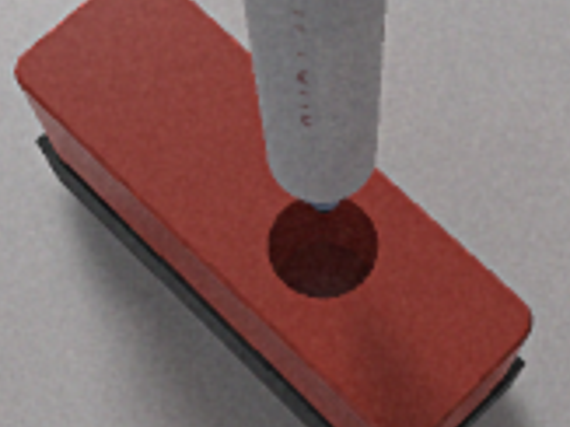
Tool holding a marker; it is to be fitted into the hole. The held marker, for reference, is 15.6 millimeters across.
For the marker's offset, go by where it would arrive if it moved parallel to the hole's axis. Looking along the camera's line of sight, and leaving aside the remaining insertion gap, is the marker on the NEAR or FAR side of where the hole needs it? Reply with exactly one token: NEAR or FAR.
FAR
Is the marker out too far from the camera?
Yes
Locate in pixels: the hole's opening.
(322, 245)
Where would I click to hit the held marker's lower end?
(324, 209)
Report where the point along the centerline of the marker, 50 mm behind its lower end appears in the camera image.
(317, 58)
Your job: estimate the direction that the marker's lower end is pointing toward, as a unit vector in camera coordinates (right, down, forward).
[0.02, 0.29, 0.96]
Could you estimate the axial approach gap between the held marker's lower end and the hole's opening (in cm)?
1.0 cm
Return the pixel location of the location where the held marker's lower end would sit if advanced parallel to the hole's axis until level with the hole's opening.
(325, 230)
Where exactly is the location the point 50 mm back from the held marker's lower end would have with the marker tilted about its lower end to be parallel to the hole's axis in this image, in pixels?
(321, 58)
